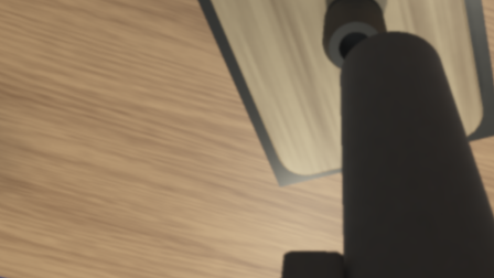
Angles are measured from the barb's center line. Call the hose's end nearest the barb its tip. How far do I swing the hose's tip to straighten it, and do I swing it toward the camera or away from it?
7°, away from the camera
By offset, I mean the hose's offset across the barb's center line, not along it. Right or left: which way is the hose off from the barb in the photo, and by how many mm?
Right, 6 mm
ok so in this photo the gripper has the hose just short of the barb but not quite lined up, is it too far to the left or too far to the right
too far to the right
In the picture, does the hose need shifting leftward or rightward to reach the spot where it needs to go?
It needs shifting leftward.
